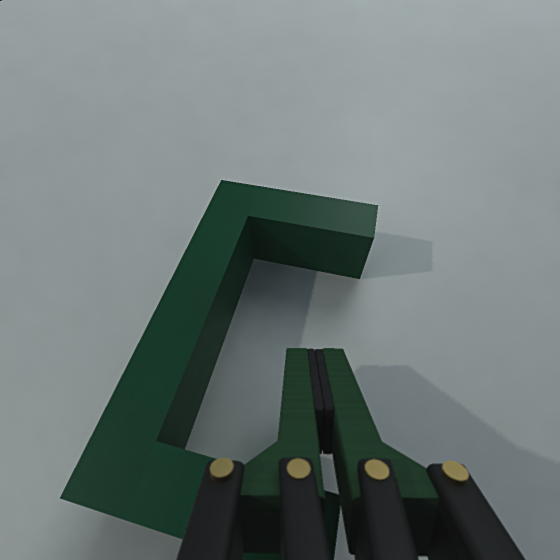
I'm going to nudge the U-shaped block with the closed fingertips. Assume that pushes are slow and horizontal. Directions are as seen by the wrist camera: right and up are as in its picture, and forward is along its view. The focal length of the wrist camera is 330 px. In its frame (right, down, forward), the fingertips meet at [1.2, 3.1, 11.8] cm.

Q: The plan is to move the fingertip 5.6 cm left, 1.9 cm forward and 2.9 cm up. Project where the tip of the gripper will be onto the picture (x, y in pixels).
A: [175, 286]

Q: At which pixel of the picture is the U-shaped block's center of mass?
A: [235, 328]

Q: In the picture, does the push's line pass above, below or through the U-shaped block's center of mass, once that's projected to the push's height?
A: Through it

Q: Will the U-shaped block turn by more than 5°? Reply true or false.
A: false

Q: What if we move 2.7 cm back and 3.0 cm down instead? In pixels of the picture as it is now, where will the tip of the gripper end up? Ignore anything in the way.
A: [324, 499]

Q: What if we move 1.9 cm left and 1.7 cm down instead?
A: [262, 413]

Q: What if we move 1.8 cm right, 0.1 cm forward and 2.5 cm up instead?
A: [363, 297]

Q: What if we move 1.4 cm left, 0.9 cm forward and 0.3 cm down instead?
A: [275, 369]

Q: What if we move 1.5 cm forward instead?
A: [310, 357]
